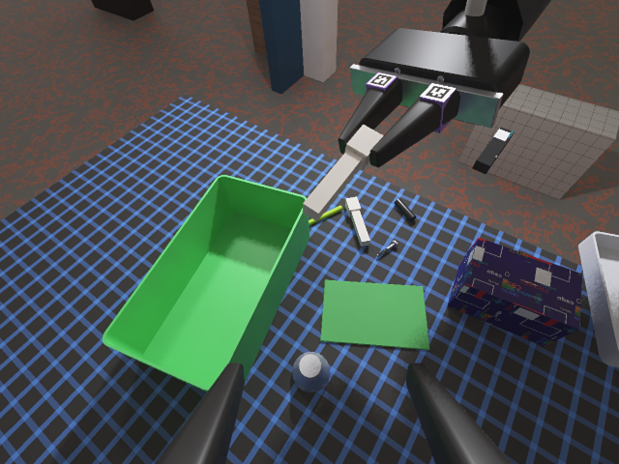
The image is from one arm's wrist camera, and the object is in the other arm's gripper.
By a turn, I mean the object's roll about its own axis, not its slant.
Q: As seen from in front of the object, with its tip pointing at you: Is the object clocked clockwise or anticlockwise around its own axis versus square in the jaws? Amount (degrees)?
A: 20 deg clockwise

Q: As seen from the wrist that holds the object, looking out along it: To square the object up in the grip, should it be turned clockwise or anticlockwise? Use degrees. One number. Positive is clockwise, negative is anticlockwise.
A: +20

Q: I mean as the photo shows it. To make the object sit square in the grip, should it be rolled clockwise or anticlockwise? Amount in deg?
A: 20 deg anticlockwise

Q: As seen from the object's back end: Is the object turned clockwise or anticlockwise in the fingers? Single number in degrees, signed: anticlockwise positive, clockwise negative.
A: +20
